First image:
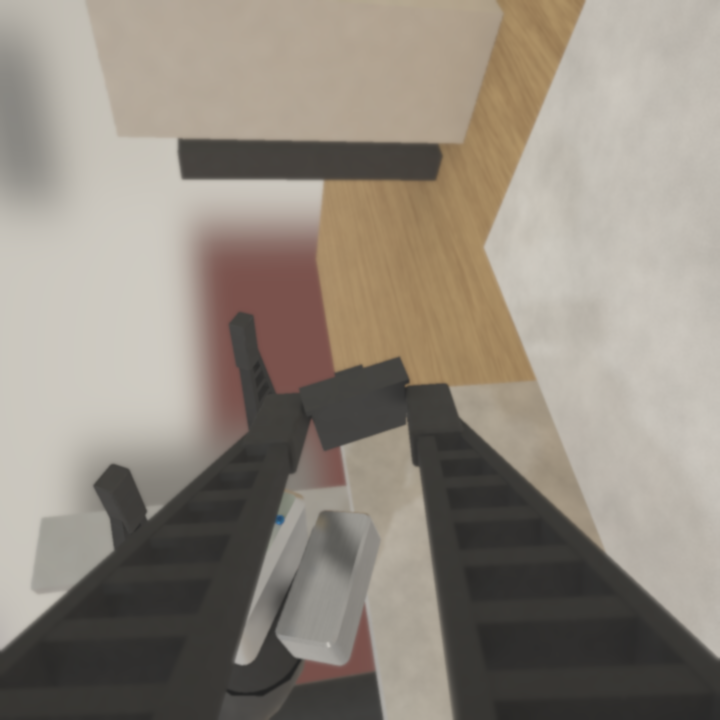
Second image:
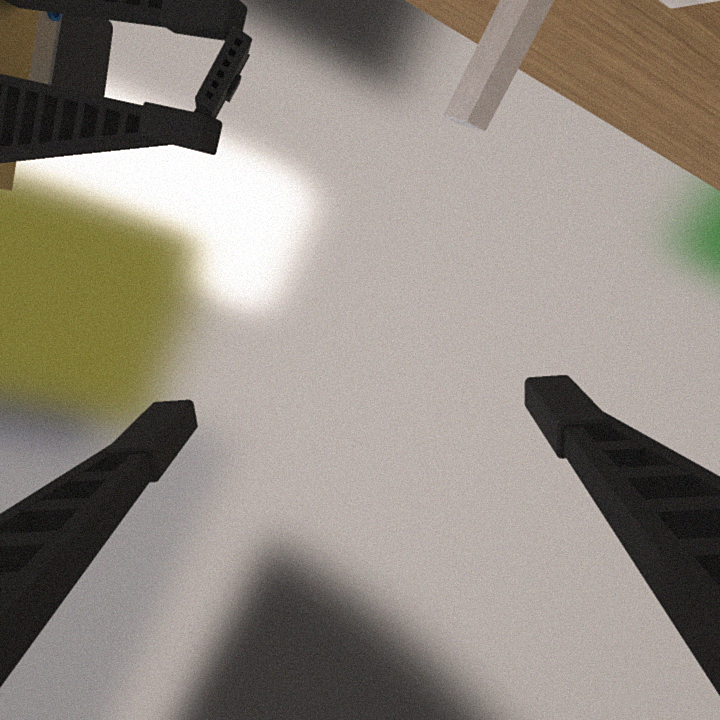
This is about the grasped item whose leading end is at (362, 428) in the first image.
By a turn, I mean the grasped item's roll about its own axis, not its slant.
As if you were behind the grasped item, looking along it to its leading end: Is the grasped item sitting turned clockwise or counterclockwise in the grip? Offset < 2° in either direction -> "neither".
counterclockwise
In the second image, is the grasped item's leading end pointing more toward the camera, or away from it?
toward
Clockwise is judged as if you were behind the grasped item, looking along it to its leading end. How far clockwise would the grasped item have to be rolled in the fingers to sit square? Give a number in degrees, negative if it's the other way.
+16
